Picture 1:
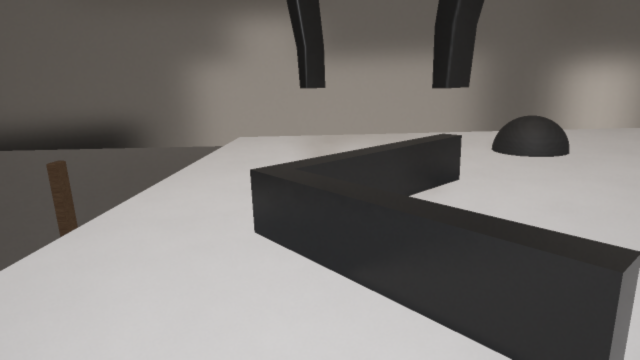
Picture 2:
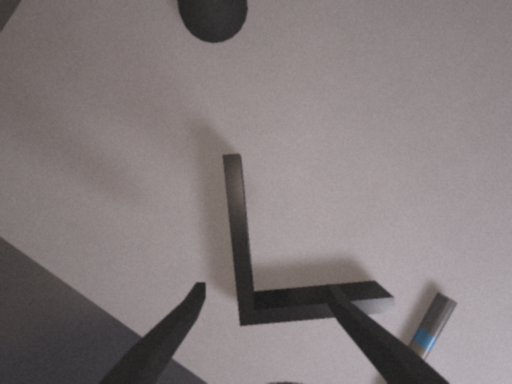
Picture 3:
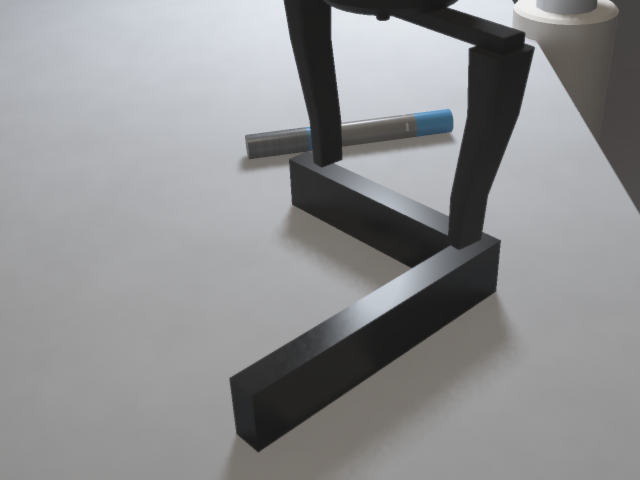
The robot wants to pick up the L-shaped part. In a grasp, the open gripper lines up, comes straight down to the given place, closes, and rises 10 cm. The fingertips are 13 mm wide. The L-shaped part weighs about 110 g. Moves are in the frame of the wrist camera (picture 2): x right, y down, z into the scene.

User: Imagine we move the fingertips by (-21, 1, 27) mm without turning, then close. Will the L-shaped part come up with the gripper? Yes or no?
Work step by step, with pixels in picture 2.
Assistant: Open fingertips: (188, 276) and (290, 278)
Their height above the table: 37 mm
Way in: clear.
Between the pads: nothing. They close 7 mm short of it.
Answer: No
